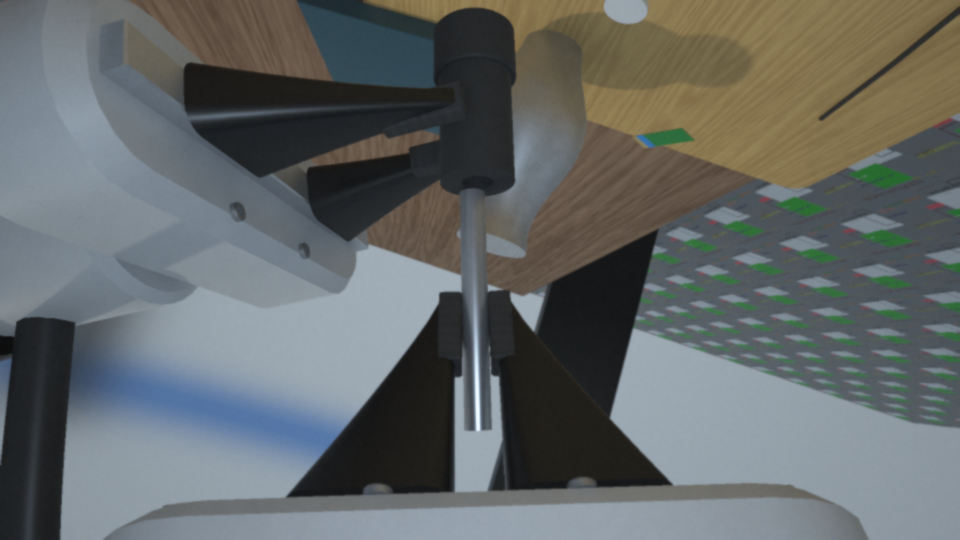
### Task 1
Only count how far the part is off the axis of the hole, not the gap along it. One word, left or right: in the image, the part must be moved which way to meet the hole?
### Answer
right
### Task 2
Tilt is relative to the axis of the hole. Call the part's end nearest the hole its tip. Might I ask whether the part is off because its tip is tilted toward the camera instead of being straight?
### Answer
Yes
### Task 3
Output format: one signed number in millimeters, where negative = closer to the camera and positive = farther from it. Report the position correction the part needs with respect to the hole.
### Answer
-4.8
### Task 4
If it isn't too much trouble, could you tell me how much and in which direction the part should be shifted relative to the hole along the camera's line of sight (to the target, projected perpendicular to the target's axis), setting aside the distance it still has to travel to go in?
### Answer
4.8 mm toward the camera
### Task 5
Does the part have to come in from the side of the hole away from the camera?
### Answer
Yes
